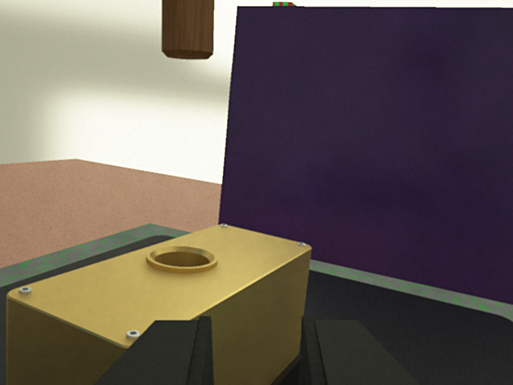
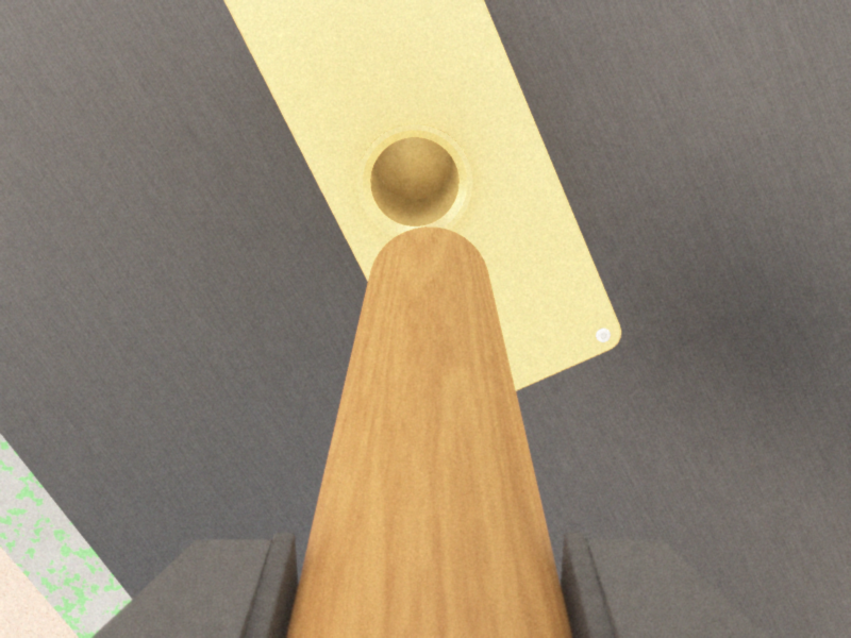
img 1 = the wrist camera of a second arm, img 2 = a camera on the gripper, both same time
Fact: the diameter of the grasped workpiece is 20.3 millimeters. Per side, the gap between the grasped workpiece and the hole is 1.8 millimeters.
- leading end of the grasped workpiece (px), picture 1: [187, 57]
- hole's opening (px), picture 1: [182, 255]
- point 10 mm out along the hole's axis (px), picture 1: [184, 233]
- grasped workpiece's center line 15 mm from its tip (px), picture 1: [188, 17]
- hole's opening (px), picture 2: [414, 183]
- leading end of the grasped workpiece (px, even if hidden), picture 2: [429, 281]
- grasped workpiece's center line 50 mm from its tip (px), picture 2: [429, 419]
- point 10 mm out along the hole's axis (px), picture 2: [415, 189]
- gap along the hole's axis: 82.7 mm
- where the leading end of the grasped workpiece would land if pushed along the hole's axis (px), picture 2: [421, 202]
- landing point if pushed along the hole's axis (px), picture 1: [174, 258]
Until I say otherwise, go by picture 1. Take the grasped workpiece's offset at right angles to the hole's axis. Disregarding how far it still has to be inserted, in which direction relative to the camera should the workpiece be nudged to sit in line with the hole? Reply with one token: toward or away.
away
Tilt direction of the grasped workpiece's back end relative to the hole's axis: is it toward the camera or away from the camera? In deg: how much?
0 degrees
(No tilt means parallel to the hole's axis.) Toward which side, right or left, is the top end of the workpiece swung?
left
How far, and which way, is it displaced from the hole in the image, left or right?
3.6 mm left
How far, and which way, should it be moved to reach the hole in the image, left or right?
3.6 mm right
